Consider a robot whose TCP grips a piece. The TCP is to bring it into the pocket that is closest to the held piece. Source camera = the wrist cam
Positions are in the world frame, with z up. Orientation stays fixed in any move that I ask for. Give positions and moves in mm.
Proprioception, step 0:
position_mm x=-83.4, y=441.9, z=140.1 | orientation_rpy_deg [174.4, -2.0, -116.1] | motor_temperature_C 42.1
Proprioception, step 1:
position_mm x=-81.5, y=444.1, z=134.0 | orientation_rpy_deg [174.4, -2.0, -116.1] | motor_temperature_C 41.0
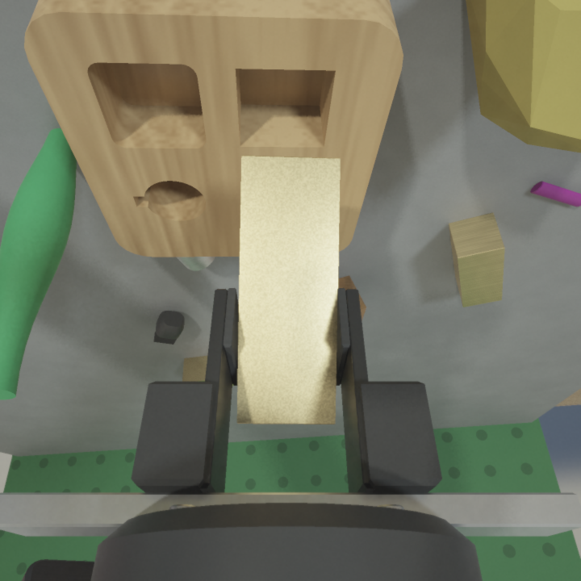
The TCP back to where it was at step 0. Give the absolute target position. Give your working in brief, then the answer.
Now at x=-81.5, y=444.1, z=134.0
Move by x=-1.9, y=-2.2, z=6.1
x: -81.5 - 1.9 = -83.4
y: 444.1 - 2.2 = 441.9
z: 134.0 + 6.1 = 140.1
Answer: x=-83.4, y=441.9, z=140.1

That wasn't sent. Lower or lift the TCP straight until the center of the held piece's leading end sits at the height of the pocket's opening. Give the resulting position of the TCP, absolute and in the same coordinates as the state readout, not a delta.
x=-81.5, y=444.1, z=114.2

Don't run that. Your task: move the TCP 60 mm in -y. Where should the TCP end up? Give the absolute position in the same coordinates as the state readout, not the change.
x=-81.5, y=384.1, z=134.0
